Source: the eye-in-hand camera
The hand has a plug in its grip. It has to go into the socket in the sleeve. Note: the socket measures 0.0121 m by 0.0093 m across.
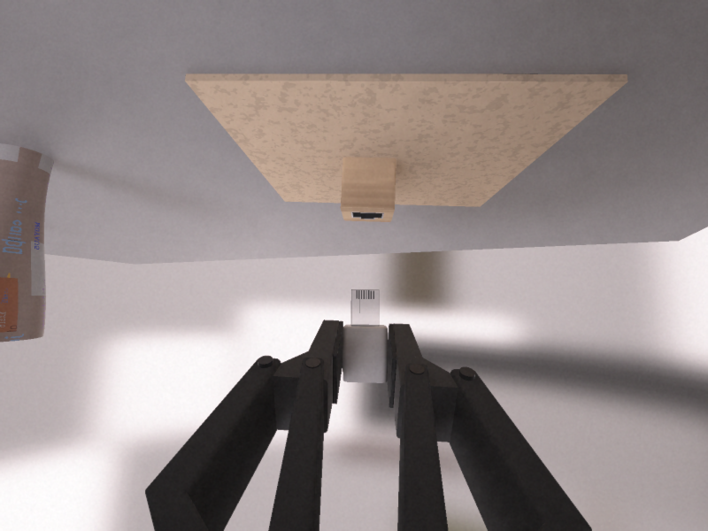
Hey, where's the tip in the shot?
x=365, y=289
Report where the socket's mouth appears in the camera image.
x=367, y=215
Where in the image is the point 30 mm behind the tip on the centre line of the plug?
x=365, y=362
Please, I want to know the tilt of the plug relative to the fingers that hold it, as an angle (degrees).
65 deg
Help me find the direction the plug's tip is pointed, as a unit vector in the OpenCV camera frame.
[0.01, -0.99, 0.14]
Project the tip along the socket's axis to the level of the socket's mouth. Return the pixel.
x=367, y=220
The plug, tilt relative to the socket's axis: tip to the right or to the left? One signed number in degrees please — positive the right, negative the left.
-2
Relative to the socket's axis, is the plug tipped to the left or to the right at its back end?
Right
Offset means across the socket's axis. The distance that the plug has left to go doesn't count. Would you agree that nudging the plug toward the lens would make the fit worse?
No
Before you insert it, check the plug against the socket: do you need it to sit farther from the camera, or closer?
Closer
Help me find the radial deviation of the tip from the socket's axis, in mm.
9 mm
